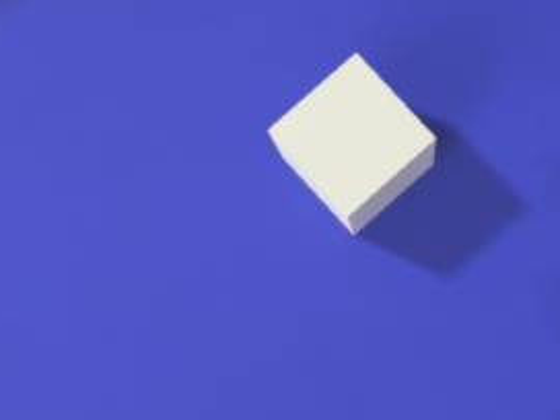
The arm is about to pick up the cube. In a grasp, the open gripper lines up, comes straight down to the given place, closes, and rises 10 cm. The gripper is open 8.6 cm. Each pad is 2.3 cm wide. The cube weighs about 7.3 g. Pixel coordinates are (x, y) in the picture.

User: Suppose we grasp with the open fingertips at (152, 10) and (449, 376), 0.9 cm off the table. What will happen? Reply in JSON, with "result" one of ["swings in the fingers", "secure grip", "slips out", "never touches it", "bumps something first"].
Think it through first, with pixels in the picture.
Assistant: Way in: clear.
The fingers overlap it by 1.1 cm from their tips.
Width at the pads: 2.0 cm
Once gripped, the pads press on it head-on.
Weight: about 7.3 g
Center of mass: (355, 148), 0.7 cm horizontally from the middle of where it's gripped
The pads can hold that.
Answer: {"result": "secure grip"}
